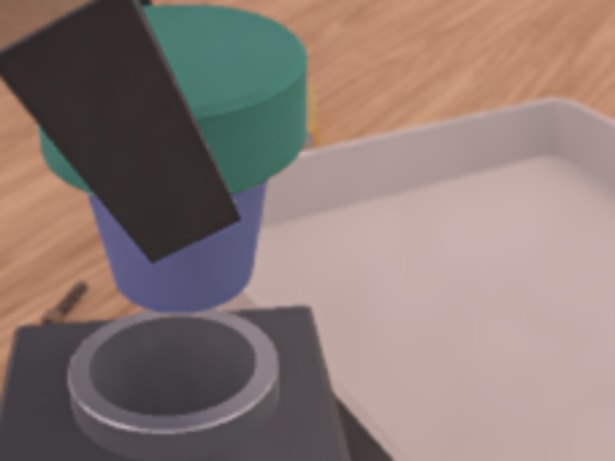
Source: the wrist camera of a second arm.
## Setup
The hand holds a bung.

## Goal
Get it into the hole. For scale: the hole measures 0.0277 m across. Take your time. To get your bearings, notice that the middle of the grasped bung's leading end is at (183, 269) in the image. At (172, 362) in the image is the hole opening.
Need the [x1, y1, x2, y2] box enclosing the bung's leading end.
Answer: [114, 230, 253, 313]
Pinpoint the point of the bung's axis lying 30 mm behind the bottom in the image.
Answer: (170, 98)
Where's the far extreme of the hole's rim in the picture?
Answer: (168, 316)
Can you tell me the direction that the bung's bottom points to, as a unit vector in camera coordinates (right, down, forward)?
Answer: [0.05, 0.83, 0.56]
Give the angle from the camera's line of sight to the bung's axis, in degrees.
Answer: 53°
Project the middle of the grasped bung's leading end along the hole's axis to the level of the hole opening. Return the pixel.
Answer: (189, 351)
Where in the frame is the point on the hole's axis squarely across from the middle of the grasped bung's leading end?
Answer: (164, 280)
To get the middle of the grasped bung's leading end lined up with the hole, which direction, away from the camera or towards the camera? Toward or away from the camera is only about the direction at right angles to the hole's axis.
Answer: Towards
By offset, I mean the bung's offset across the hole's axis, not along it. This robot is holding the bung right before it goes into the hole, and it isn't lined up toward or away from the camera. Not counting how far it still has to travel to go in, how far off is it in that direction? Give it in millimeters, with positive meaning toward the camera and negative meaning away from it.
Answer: -3 mm
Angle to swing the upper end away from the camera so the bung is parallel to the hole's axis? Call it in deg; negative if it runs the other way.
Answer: +6
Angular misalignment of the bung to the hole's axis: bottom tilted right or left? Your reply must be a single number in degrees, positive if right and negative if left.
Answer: 0
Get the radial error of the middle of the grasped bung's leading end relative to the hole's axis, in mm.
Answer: 4 mm
